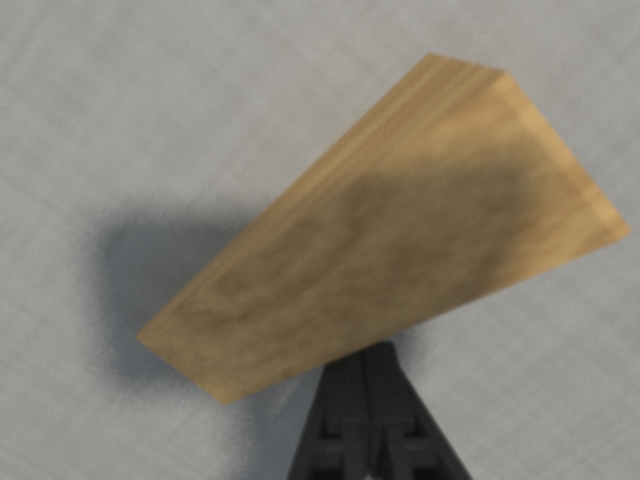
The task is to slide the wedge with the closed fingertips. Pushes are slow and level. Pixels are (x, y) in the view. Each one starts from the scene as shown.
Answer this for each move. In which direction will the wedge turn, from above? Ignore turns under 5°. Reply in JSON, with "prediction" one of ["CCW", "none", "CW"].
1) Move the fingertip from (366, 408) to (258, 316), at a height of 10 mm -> {"prediction": "CW"}
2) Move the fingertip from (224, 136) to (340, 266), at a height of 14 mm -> {"prediction": "CCW"}
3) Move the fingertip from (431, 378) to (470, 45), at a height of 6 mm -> {"prediction": "CCW"}
